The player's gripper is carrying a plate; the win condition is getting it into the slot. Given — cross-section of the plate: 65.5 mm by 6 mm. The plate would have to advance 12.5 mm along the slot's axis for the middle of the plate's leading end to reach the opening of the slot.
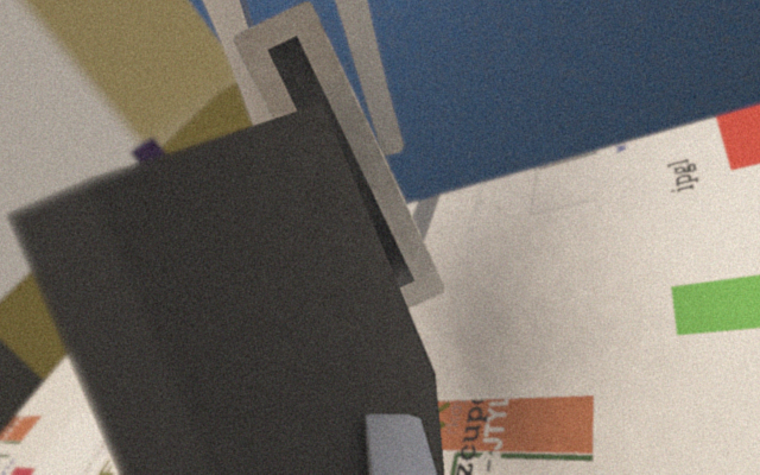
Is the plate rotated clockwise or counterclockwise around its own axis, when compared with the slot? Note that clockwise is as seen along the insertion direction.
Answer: clockwise
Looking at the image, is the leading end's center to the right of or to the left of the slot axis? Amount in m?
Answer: right, 0.002 m
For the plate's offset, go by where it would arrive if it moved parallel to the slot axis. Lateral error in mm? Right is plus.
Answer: 2 mm
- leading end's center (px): (366,243)
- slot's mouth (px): (343,169)
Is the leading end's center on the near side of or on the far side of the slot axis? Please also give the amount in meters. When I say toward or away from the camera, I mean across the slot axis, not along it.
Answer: far side, 0.015 m
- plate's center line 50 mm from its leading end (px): (340,349)
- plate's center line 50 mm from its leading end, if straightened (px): (394,377)
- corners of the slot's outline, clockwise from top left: (267,49), (297,35), (415,280), (386,293)
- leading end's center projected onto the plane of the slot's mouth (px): (362,224)
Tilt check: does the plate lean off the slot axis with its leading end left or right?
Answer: right
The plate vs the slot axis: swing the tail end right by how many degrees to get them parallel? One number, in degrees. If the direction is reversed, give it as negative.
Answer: +8
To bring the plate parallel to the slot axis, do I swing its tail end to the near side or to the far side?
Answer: far side
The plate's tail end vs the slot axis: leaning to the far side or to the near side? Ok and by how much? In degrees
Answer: near side, 6 degrees
